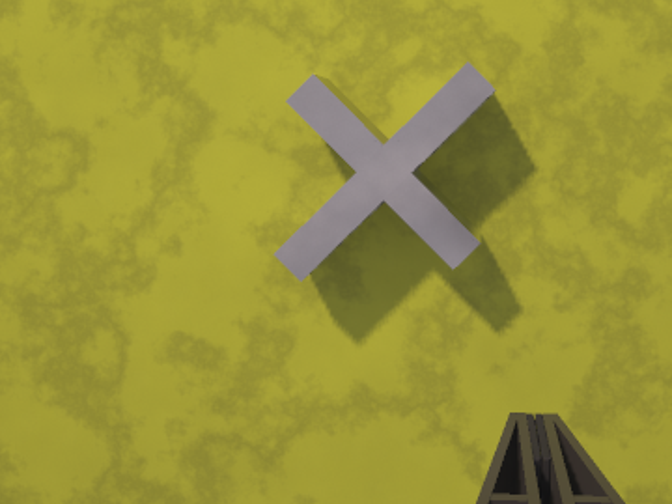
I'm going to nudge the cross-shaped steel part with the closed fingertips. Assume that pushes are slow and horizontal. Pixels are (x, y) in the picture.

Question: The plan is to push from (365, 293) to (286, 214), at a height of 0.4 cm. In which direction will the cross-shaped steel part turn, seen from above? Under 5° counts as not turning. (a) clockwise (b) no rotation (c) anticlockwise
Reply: a
